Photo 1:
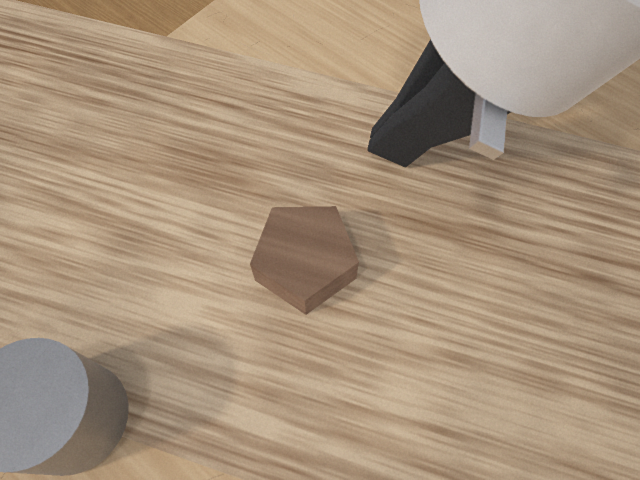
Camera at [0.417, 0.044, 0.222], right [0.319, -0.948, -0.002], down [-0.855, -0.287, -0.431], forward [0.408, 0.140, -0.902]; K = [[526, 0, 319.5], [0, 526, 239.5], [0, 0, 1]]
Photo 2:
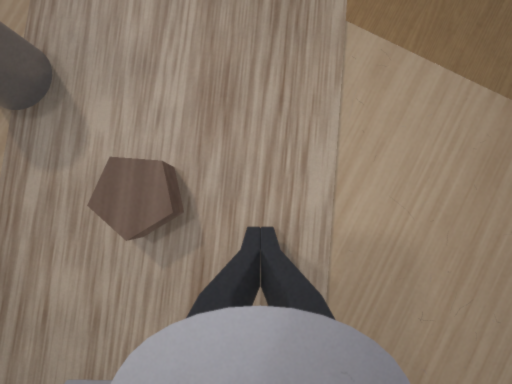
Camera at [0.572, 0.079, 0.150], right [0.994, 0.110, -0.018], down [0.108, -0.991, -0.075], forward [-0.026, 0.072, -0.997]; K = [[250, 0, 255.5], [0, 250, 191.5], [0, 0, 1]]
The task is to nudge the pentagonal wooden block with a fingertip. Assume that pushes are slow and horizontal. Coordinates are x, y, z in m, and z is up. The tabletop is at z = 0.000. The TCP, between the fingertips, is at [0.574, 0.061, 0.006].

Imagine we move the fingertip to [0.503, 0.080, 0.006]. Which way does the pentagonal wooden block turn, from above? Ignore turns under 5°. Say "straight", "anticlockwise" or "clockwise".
straight

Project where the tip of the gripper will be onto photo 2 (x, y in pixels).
[141, 196]

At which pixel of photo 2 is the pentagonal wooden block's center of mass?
[140, 196]

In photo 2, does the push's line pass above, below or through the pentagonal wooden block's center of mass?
Through it
